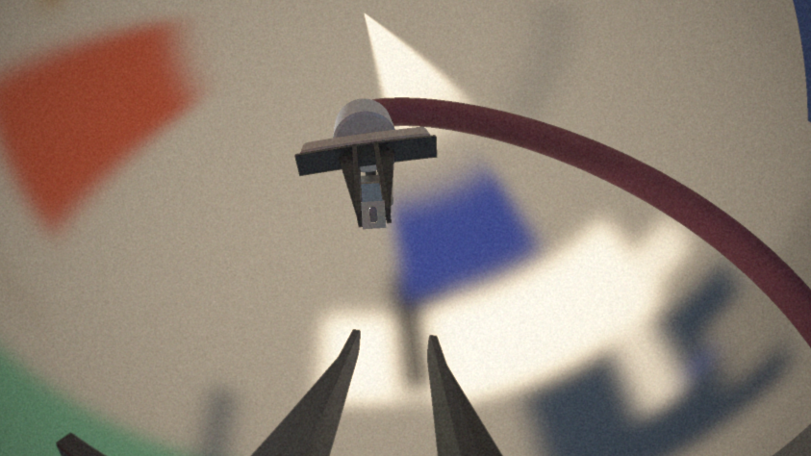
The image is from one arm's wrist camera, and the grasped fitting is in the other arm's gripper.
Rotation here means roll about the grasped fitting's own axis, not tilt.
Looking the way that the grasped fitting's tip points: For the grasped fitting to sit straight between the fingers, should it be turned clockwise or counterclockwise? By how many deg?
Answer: 4° clockwise
